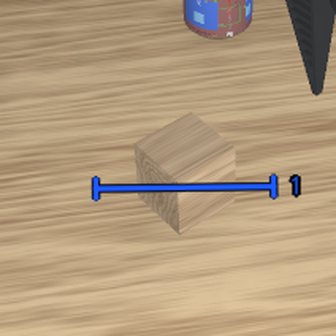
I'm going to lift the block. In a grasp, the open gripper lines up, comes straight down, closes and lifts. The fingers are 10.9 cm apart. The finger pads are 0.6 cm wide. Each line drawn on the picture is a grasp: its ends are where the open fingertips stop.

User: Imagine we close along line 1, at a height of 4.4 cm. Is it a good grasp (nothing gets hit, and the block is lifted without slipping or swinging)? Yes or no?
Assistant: No
